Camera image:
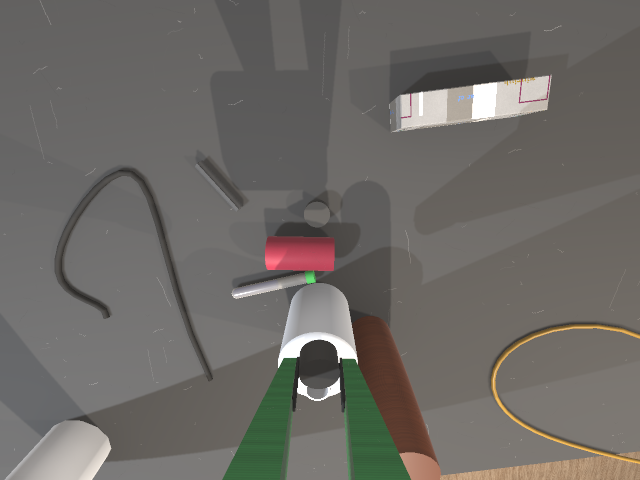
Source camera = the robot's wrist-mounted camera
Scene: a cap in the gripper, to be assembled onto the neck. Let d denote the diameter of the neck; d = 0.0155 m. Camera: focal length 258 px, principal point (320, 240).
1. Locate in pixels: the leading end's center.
(318, 353)
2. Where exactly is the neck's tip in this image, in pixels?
(317, 390)
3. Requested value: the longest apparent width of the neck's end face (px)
27
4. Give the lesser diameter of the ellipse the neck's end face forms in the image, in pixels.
21
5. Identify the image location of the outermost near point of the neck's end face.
(317, 380)
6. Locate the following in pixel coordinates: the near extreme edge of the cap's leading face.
(318, 339)
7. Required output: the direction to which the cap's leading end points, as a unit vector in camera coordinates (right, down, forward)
[-0.05, -0.38, 0.92]
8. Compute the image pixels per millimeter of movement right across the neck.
1.7
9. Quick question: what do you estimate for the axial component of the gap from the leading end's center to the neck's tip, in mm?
7
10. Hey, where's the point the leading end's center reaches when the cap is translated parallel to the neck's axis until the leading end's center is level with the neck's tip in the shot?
(318, 344)
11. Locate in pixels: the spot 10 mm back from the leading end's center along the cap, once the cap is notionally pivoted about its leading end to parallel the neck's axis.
(318, 368)
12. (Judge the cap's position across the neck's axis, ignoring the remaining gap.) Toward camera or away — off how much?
32 mm toward the camera.
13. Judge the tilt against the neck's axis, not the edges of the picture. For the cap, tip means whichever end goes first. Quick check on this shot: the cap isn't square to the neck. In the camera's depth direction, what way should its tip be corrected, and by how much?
Away from the camera, 5°
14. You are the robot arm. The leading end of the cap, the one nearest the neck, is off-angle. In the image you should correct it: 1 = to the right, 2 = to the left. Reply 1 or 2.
1
